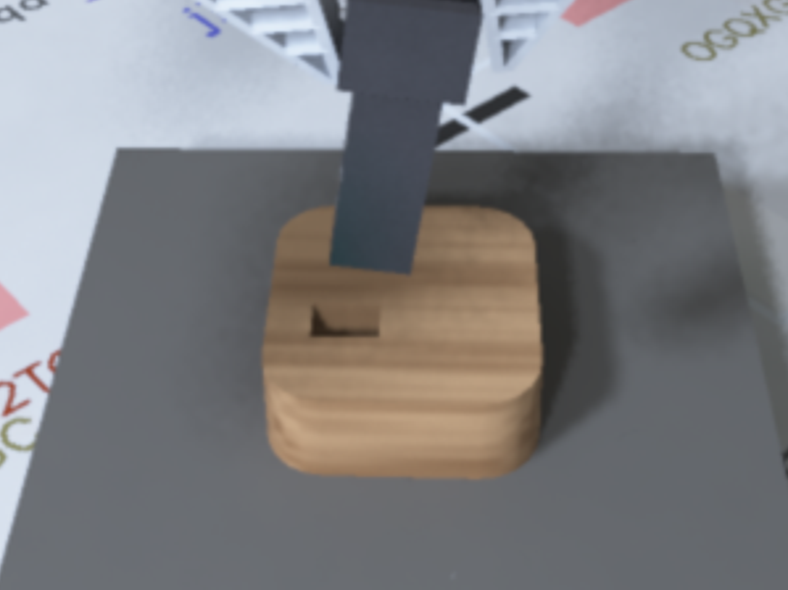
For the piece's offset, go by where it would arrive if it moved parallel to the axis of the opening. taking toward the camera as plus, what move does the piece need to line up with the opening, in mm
-33.0 mm

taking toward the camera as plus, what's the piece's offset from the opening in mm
+33.0 mm

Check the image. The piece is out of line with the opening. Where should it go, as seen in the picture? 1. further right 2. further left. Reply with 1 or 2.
2

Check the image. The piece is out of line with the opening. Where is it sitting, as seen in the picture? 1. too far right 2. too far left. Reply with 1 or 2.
1

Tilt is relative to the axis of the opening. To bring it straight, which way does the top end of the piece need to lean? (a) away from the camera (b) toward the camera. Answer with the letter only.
a

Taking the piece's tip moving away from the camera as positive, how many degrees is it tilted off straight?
9°

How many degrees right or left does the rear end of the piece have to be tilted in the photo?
7° left.

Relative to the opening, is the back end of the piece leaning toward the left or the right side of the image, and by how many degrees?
Toward the right side, 7 degrees

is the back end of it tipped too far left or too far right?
right
